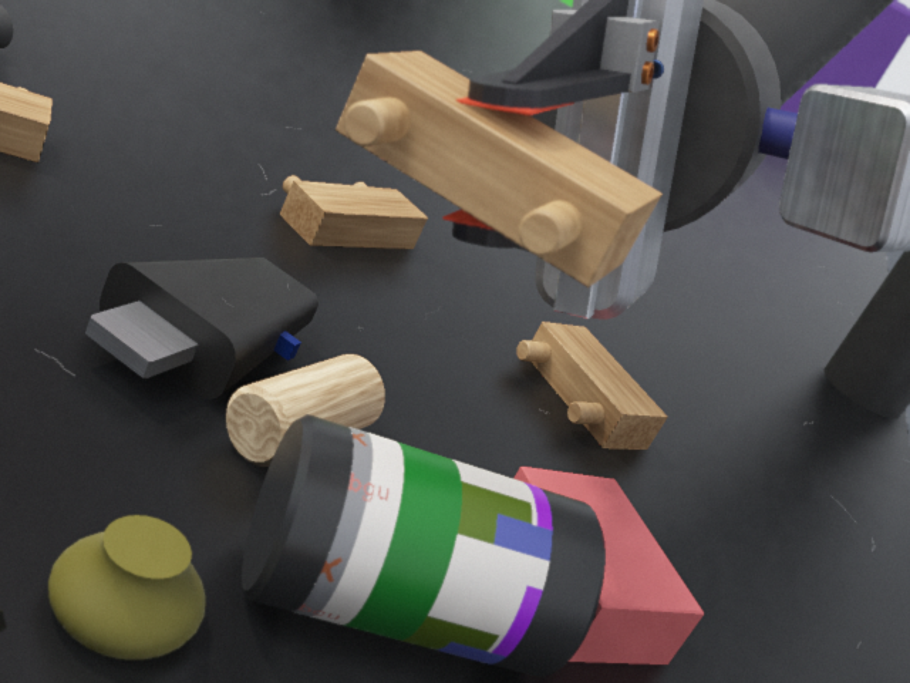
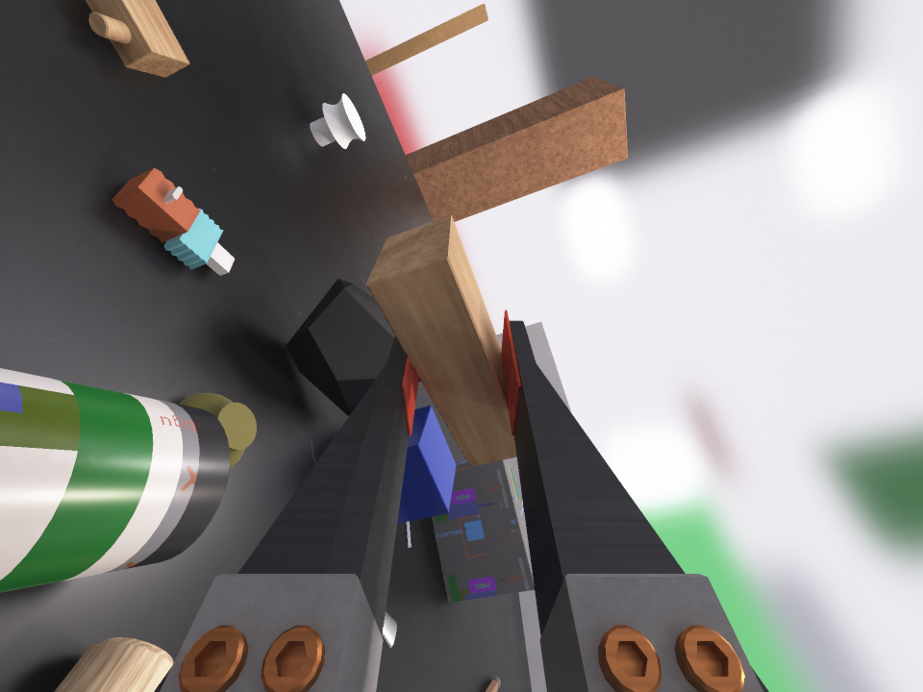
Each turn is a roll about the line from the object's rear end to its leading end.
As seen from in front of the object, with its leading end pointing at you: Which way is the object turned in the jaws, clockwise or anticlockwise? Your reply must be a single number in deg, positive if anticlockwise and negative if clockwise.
-20.0
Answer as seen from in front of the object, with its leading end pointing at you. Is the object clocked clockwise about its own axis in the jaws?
yes
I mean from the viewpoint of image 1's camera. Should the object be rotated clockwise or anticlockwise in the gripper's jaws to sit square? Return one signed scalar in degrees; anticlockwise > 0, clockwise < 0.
20.0
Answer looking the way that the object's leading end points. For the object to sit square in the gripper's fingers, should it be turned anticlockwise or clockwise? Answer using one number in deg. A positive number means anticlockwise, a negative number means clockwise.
-20.0
